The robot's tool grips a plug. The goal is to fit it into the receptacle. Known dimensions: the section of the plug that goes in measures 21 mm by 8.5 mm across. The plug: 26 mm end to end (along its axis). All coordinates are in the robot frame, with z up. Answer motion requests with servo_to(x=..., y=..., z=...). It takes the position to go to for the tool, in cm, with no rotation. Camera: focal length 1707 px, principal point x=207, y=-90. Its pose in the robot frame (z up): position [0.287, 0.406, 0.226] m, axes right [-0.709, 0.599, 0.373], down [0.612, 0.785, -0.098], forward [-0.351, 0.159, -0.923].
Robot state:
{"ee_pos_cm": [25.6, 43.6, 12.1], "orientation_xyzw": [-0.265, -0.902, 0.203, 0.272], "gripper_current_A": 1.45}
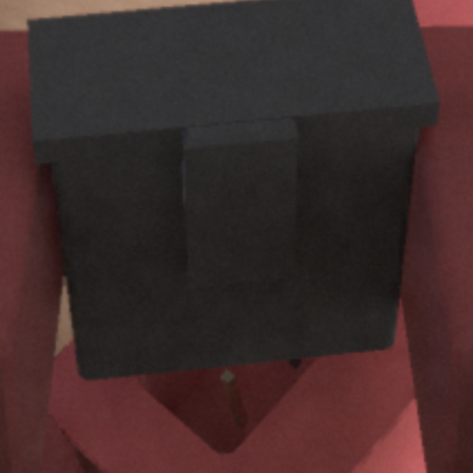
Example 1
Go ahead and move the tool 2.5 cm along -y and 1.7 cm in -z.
servo_to(x=25.6, y=41.1, z=10.4)
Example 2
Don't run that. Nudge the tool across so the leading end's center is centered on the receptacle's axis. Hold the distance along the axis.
servo_to(x=25.2, y=43.6, z=12.1)
